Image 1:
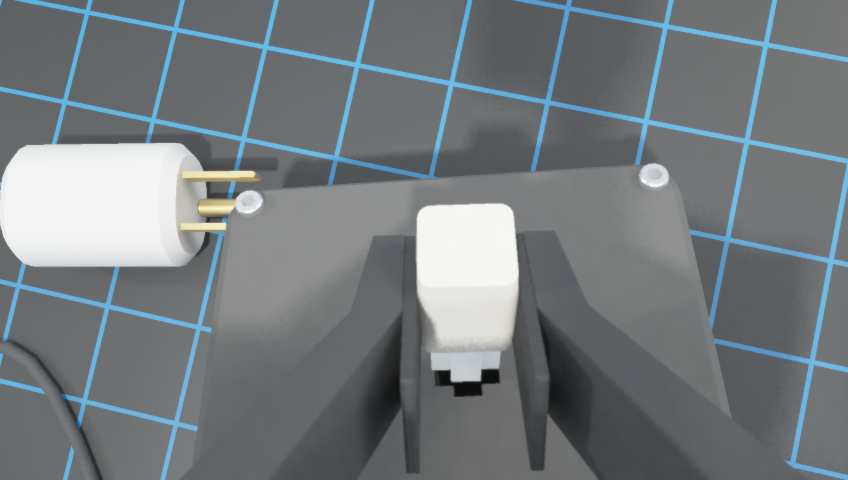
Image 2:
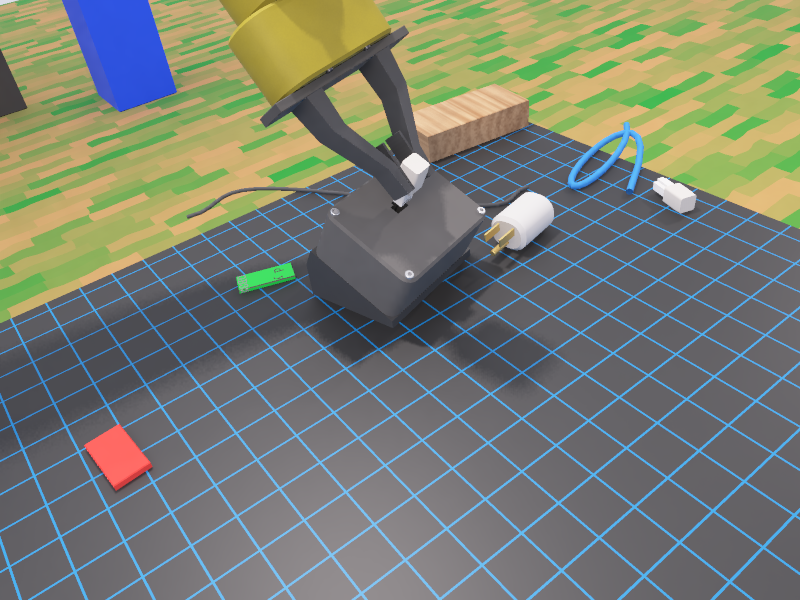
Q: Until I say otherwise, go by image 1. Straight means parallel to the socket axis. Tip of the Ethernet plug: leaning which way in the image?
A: Left

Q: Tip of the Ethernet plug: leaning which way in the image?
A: Left
